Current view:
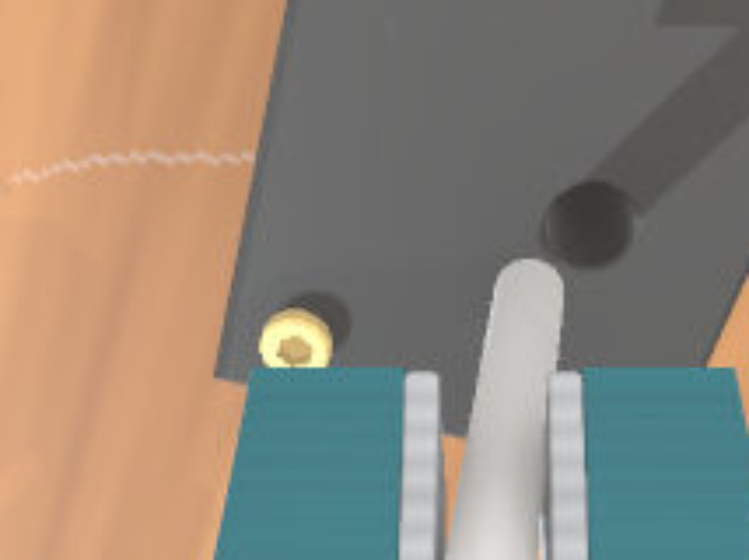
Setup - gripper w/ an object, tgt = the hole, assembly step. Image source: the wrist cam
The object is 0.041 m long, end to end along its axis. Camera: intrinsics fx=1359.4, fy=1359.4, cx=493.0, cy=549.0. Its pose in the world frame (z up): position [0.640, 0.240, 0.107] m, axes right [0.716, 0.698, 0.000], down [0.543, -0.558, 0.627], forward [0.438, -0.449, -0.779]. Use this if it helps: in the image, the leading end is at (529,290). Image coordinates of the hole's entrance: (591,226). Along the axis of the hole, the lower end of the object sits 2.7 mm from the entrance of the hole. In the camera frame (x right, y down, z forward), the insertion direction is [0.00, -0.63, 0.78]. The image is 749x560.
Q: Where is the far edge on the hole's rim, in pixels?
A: (594,267)
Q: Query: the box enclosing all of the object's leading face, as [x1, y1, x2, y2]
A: [495, 259, 564, 321]
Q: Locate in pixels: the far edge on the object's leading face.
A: (532,321)
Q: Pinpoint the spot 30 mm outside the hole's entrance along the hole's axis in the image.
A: (624,481)
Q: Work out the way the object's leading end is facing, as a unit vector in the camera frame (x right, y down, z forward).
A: [0.09, -0.62, 0.78]
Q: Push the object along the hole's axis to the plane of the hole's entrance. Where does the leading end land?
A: (528,272)
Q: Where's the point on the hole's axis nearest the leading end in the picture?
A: (593,244)
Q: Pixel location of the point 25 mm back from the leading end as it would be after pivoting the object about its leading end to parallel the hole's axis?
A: (539,507)
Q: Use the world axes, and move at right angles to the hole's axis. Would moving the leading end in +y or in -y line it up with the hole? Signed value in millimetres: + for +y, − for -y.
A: 6
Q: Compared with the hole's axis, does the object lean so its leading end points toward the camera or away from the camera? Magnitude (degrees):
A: Away, 1°
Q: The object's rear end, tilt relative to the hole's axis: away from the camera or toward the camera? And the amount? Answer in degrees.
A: Toward, 1°
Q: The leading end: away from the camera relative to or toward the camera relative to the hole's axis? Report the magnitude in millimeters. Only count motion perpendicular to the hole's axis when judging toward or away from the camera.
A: Away, 3 mm
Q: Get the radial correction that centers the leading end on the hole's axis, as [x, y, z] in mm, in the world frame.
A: [0.6, 5.5, 0.0]
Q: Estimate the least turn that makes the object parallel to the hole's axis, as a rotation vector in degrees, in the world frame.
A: [-3, 4, 0]
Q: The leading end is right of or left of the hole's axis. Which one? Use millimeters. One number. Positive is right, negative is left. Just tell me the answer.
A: -5
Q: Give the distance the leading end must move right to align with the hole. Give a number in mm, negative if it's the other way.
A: 5
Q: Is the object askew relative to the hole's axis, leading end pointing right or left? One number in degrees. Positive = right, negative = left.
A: 5
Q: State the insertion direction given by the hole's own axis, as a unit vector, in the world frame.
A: [0.00, 0.00, -1.00]
